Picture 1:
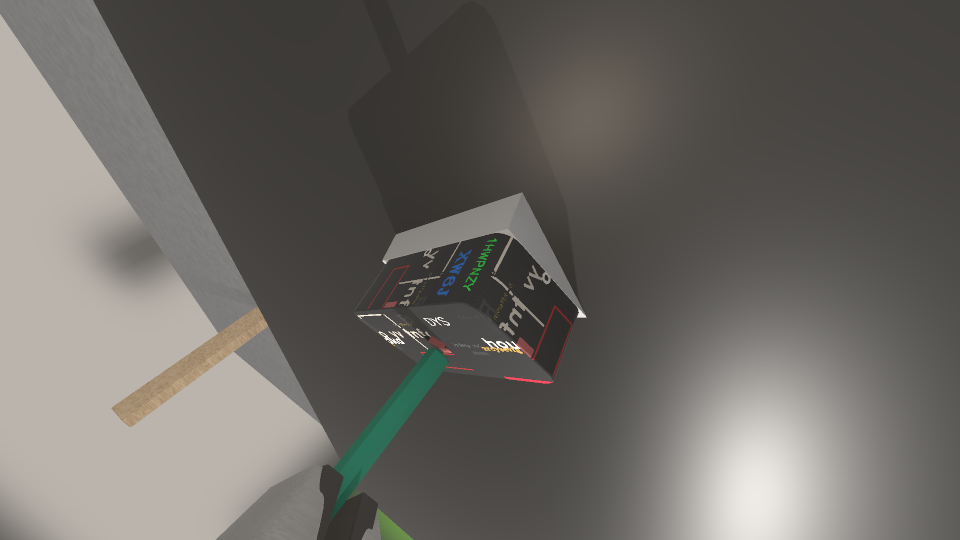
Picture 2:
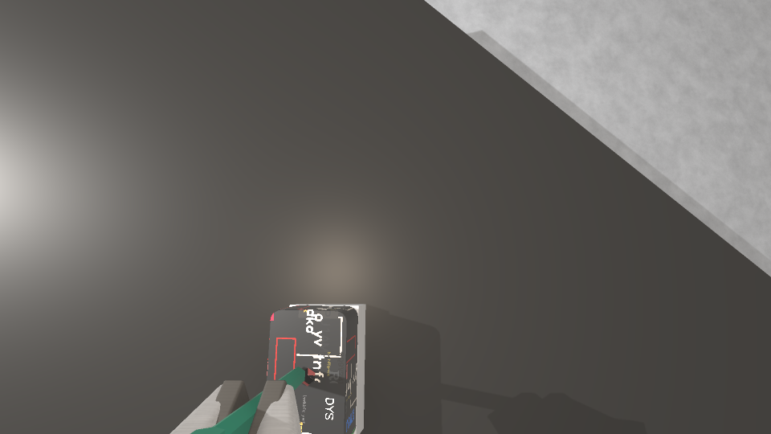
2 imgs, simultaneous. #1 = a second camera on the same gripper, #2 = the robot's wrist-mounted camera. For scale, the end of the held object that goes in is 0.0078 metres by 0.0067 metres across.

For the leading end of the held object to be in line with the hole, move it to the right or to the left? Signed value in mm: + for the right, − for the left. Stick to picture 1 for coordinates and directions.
-2.9
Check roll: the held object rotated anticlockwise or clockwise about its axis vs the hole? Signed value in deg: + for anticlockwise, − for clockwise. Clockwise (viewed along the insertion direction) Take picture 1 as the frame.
1
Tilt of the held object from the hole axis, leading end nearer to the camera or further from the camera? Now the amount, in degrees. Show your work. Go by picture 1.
If it were straight, the held object would be seen about 74° from end-on
It's seen about 74° from end-on
Its tail end leans 74 - 74 = 0°
Final answer: 0 degrees
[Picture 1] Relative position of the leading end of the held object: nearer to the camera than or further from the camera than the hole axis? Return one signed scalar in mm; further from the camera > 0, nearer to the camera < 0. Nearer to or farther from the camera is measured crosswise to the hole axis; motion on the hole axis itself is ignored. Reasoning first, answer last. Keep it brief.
Picture 1: leading end at [439, 354], hole at [435, 342]
Picture 2: leading end at [297, 375], hole at [307, 377]
Let g be the gap along the axis, d the offset away from picture 1's camera, and s the offset to the right in picture 1
s ≈ 2.9 mm
In picture 1 it looks 2.7 mm out along the axis: 0.95 g + 0.3 d = 2.7
In picture 2 it looks -3.3 mm across the axis (down is positive): -0.99 d - 0.12 s = -3.3
Solving: g = 1.9 mm, d = 3.0 mm
Final answer: 3.0
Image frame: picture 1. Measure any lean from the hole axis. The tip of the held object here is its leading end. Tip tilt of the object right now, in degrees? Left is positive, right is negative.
-10°
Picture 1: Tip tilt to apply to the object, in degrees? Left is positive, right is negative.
+10°
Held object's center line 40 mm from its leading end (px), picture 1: [349, 471]
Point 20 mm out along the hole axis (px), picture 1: [403, 402]
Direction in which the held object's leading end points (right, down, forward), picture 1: [0.55, -0.68, 0.48]
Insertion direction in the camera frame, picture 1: [0.41, -0.77, 0.48]
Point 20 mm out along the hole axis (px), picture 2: [289, 391]
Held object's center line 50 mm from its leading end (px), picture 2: [258, 407]
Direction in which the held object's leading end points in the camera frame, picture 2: [0.00, 0.25, 0.97]
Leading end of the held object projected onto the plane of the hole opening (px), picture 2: [299, 374]
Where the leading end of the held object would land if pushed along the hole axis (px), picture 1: [442, 349]
